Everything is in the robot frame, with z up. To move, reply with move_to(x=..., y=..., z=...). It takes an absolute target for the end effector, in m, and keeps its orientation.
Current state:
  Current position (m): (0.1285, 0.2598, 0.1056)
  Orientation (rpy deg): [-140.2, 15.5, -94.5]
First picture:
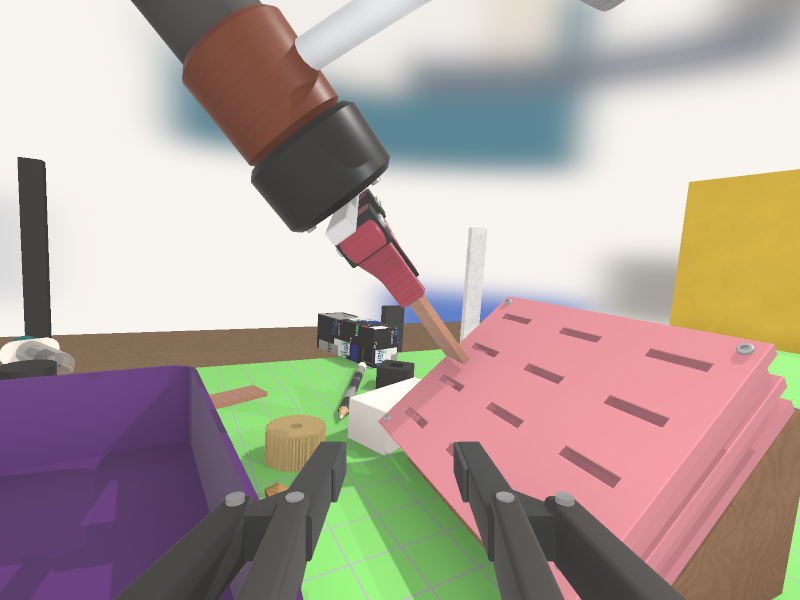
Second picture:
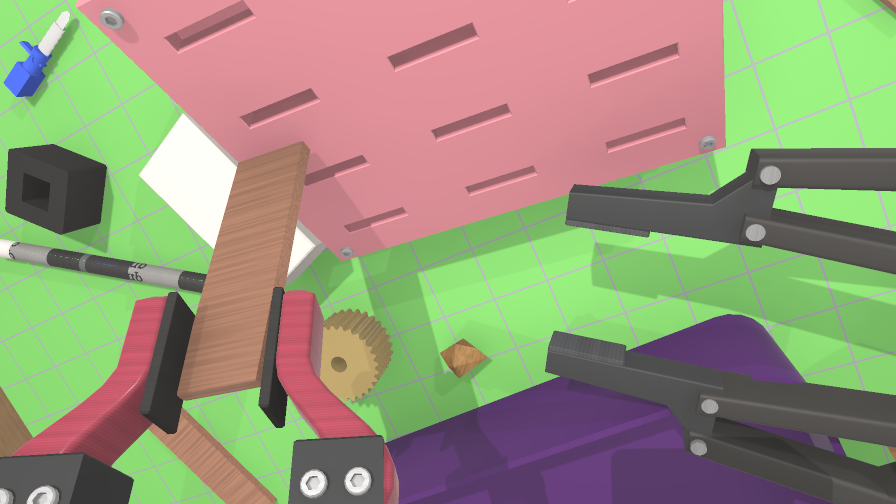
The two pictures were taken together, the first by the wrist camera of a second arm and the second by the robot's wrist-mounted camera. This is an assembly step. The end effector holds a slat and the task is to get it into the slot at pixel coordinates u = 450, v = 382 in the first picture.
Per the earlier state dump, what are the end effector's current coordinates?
(0.1285, 0.2598, 0.1056)
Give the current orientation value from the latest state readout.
[-140.2, 15.5, -94.5]
